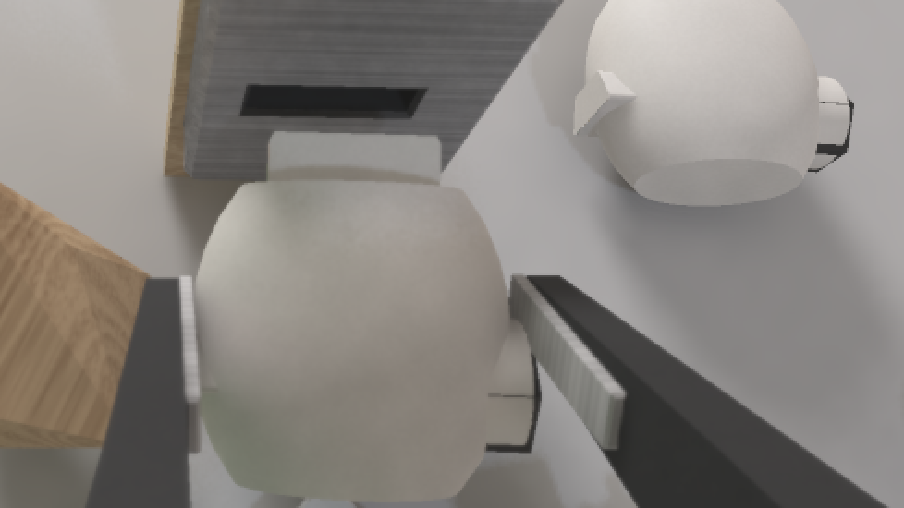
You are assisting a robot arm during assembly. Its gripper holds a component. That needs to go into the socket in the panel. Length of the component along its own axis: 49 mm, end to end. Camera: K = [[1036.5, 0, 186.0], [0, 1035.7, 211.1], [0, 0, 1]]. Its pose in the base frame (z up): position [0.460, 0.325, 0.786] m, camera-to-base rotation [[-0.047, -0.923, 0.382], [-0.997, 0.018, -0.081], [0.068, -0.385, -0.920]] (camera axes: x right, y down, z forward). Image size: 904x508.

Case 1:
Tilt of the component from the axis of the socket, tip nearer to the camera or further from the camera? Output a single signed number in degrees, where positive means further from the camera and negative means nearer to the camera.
-18

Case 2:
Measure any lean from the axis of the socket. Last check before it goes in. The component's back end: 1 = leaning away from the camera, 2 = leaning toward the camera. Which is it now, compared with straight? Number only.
1

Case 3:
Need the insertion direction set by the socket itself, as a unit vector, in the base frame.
[1.00, -0.03, 0.00]

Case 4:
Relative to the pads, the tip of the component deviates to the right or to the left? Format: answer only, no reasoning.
Right

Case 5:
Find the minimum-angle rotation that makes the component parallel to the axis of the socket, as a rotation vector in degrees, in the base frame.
[1, 19, 2]

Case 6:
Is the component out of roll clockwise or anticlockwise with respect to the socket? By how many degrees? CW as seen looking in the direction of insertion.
6 deg anticlockwise

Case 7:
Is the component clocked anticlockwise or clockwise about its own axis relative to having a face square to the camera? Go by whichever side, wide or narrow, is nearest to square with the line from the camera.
Clockwise

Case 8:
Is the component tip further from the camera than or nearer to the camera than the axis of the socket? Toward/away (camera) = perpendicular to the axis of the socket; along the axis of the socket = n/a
Nearer

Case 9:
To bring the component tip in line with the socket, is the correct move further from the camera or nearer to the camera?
Further

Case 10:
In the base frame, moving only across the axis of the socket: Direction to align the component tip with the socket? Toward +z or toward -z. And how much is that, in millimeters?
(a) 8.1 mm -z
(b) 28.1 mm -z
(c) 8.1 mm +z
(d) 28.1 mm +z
a

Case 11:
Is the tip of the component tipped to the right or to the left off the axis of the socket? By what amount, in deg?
6 deg right

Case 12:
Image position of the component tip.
(352, 136)

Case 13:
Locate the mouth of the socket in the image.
(331, 102)

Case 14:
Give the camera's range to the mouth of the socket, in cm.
16.1 cm

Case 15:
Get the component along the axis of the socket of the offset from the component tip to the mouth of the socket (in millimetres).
9.9

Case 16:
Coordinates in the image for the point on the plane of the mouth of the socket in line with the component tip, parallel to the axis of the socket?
(347, 75)

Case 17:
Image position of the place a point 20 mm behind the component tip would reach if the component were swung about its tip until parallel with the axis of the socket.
(363, 269)
